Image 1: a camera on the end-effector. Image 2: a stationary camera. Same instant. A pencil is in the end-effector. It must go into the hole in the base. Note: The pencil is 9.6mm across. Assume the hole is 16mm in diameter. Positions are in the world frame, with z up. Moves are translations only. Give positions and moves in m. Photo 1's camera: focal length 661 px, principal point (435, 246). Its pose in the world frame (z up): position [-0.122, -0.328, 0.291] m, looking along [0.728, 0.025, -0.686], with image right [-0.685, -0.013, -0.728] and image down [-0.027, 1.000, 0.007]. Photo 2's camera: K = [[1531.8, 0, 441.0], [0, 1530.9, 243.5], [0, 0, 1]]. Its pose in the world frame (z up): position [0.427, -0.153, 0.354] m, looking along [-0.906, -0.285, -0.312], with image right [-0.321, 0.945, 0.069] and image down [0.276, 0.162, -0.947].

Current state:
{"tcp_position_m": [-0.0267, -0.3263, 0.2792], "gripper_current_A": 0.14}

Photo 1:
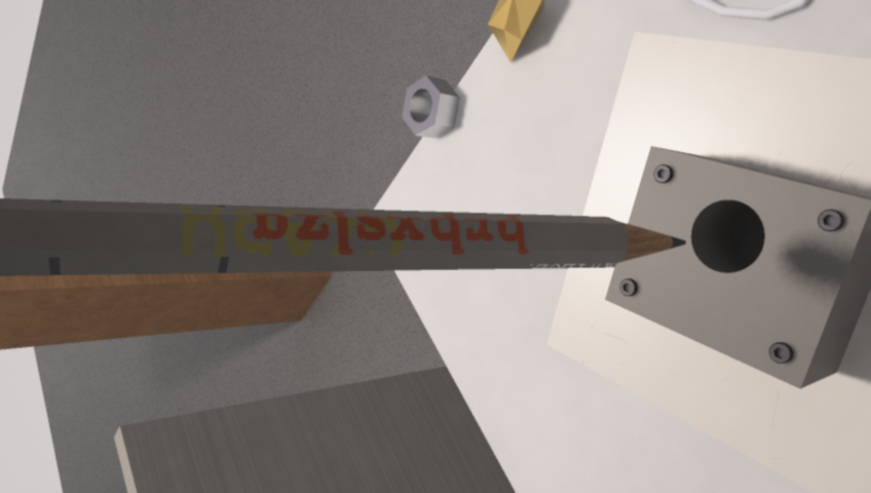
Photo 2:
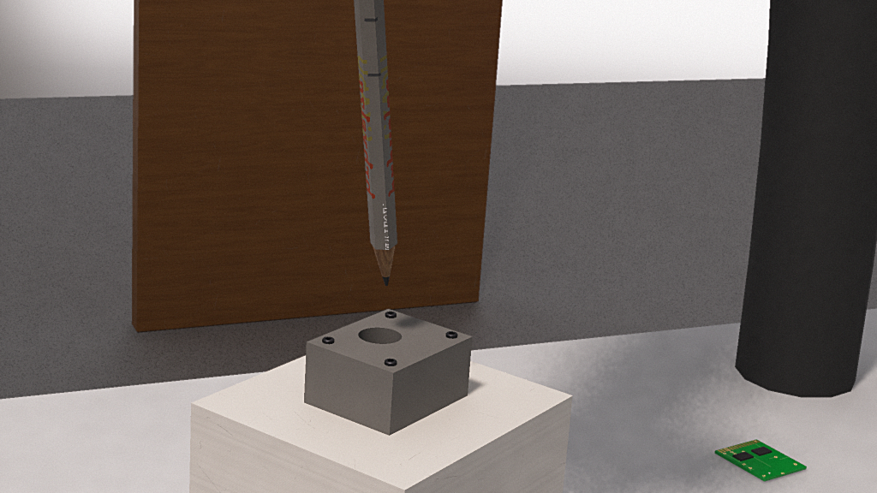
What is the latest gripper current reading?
0.14 A
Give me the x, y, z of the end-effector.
[-0.0267, -0.3263, 0.2792]
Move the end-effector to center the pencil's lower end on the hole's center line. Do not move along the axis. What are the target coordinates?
[-0.0266, -0.3276, 0.2792]
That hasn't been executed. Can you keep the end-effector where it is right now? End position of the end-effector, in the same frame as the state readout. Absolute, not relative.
[-0.0267, -0.3263, 0.2792]
